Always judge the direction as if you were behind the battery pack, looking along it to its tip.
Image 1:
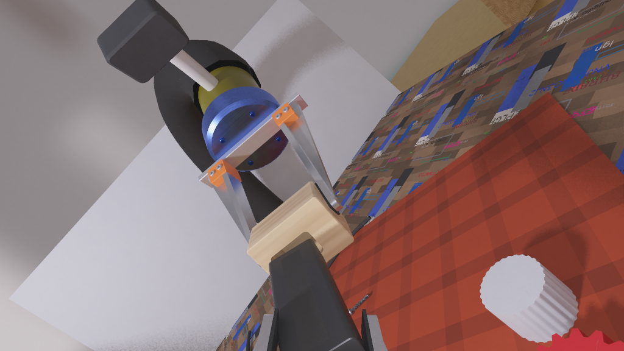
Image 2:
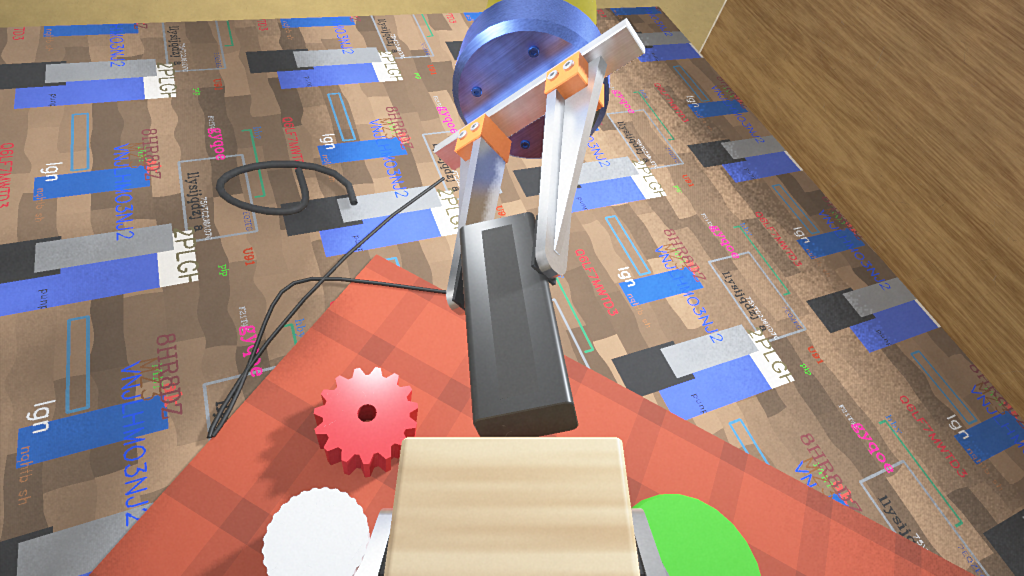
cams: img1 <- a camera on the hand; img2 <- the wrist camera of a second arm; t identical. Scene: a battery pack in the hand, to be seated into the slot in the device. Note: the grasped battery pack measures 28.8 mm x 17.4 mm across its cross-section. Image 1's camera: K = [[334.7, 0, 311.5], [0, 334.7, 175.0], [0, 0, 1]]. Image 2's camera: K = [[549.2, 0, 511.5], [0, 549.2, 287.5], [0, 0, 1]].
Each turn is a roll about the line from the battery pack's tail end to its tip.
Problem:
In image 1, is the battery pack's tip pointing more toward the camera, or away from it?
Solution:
Away

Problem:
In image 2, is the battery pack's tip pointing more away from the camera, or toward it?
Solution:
Toward

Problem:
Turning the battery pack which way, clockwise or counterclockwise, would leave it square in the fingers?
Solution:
Clockwise
